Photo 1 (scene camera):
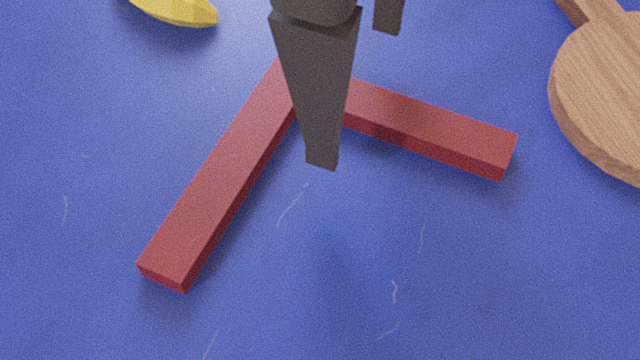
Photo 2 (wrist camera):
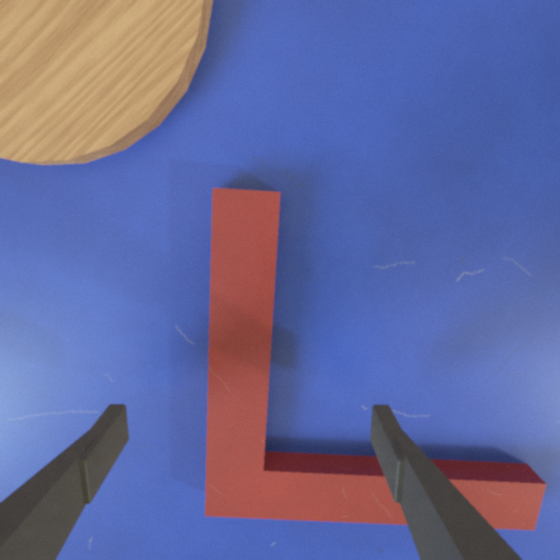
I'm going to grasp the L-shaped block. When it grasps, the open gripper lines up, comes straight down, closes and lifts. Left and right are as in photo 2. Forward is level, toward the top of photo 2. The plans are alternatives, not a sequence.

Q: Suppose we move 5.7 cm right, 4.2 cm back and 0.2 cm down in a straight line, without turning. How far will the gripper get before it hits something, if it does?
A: All the way

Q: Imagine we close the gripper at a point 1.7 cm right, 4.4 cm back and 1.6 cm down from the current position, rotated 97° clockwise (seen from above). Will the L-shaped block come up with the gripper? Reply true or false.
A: true

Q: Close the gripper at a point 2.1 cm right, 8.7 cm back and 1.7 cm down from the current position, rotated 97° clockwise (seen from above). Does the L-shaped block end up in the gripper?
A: No

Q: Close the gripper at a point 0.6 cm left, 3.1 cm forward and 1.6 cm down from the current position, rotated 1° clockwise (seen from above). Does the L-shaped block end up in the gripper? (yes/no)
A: yes

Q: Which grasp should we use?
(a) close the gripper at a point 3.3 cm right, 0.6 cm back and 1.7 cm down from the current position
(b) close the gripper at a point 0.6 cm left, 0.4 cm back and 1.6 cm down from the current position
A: (b)

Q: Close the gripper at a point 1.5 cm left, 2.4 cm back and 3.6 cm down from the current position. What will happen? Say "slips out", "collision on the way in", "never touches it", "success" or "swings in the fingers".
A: collision on the way in
